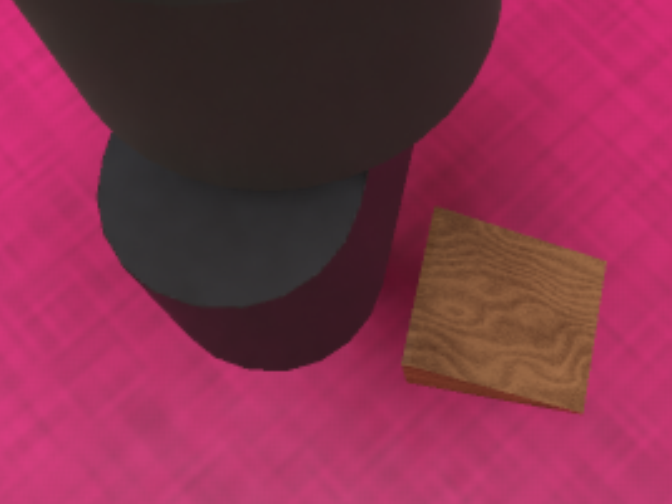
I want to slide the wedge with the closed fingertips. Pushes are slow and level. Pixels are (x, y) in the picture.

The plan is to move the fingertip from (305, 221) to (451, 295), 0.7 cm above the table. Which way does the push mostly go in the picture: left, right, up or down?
right

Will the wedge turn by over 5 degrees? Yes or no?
No
